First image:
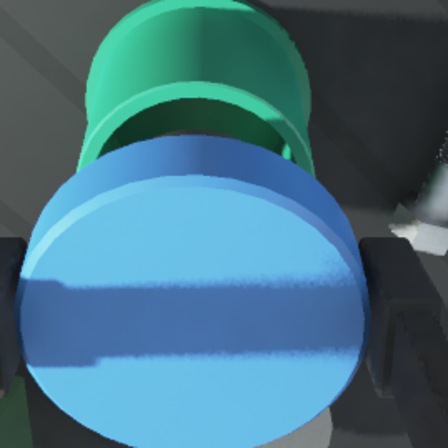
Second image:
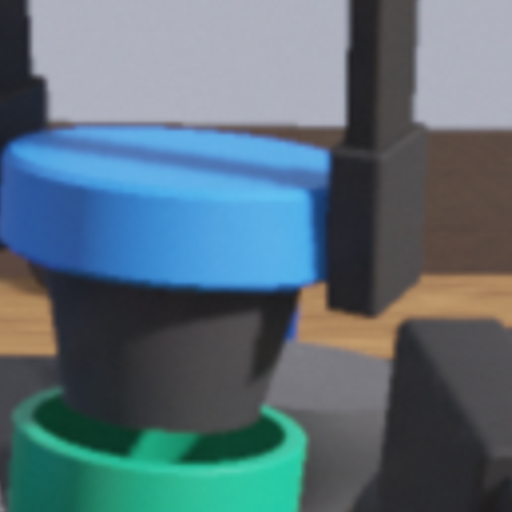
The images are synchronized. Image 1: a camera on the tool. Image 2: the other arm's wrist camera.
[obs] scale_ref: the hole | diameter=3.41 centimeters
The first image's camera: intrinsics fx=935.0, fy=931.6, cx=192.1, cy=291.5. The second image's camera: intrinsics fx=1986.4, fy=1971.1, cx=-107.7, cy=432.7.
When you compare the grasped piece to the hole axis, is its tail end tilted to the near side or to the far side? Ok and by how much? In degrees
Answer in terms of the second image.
far side, 0.2 degrees
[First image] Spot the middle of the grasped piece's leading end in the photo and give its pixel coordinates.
(195, 204)
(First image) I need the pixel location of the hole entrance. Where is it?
(195, 195)
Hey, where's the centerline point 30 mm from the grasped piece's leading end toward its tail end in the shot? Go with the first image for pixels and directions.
(192, 319)
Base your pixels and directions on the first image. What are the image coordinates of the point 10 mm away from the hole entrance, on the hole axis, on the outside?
(194, 227)
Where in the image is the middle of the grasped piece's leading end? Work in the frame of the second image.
(160, 402)
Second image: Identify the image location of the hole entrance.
(158, 423)
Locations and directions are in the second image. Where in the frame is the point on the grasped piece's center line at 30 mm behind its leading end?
(181, 183)
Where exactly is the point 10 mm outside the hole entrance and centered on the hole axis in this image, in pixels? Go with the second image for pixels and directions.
(165, 352)
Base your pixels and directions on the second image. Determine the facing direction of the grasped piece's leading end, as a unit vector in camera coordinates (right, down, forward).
[-0.05, 0.95, 0.31]
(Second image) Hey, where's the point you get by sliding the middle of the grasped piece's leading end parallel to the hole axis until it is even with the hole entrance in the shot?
(158, 423)
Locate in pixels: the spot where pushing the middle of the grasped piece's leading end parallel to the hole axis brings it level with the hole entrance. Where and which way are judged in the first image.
(195, 195)
